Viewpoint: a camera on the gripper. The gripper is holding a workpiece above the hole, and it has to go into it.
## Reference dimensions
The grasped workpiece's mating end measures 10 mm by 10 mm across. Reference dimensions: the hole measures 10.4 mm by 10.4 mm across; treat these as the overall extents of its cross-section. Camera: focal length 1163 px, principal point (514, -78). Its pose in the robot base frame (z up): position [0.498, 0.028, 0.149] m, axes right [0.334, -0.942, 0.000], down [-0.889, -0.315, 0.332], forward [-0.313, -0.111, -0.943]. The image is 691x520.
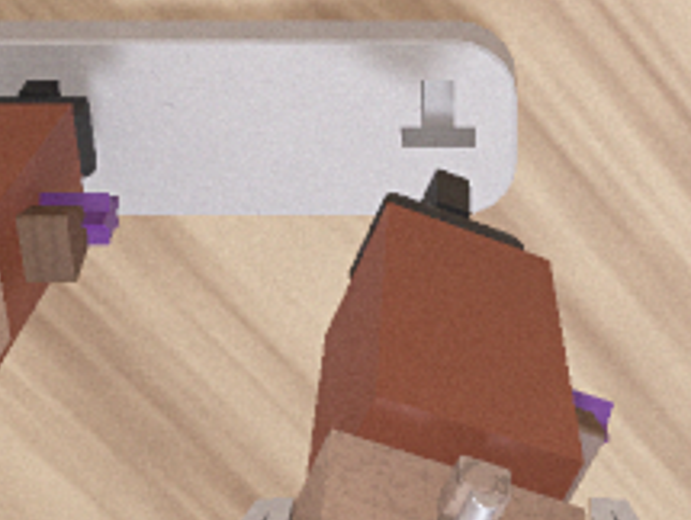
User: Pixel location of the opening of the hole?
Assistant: (438, 114)
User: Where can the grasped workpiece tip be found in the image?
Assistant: (436, 202)
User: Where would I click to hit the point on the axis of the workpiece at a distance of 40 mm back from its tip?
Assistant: (438, 449)
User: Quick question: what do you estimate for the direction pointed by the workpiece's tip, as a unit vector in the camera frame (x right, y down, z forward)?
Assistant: [-0.07, -0.31, 0.95]
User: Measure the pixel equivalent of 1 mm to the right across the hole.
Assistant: 7.3
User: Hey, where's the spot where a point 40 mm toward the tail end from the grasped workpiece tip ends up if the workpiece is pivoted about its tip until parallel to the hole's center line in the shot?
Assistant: (406, 460)
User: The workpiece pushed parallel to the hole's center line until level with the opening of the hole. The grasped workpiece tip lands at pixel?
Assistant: (446, 110)
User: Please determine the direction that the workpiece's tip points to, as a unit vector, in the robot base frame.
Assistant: [-0.05, 0.06, -1.00]
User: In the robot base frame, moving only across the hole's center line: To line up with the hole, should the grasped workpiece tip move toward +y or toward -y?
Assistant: +y
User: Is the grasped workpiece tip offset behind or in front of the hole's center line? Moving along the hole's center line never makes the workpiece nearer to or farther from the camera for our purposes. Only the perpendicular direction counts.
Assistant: In front
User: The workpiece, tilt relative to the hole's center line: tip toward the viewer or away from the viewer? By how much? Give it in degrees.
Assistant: Away, 1.9 degrees
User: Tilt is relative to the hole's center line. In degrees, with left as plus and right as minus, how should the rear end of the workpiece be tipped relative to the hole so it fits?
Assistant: +3.8°
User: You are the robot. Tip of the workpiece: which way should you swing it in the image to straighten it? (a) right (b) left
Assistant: a
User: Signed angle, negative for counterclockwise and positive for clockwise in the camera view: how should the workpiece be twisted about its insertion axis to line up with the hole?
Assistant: -24.7°
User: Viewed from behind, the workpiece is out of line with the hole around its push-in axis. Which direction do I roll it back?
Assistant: Counterclockwise
